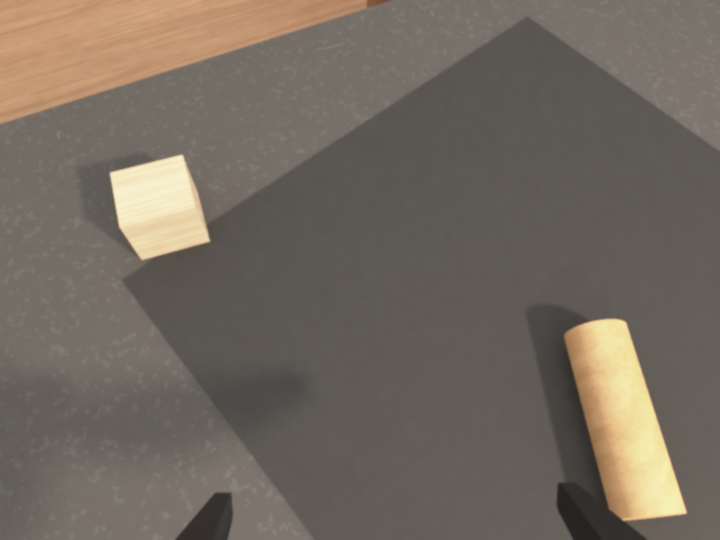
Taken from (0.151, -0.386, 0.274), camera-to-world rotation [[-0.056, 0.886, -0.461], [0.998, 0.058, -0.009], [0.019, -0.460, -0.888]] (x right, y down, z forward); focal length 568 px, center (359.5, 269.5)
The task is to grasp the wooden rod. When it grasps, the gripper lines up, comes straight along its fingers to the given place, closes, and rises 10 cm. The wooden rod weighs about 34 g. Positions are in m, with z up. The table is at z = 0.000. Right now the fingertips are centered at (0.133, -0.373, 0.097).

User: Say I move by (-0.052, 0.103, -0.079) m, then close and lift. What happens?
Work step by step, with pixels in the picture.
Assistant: Open fingertips: (507, 409) and (712, 404)
Their height above the table: 0.018 m
Way in: clear.
The fingers overlap it by 0.018 m from their tips.
Width at the pads: 0.029 m
Once gripped, the pads press on it about 5° from head-on.
Weight: about 34 g
Center of mass: (619, 417)
The pads can hold that.
Answer: It's held firmly, and lifts cleanly.

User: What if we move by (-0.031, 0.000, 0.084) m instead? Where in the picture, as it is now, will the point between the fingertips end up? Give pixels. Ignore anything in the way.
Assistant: (434, 272)

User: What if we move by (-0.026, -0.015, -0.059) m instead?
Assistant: (350, 443)

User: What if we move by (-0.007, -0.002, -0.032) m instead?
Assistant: (384, 486)

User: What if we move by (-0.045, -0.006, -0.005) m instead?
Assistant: (380, 356)

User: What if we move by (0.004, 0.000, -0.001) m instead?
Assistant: (395, 511)

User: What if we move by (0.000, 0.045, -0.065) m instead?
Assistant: (496, 522)

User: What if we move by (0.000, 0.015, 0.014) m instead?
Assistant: (456, 496)

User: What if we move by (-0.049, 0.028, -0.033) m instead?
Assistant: (467, 375)
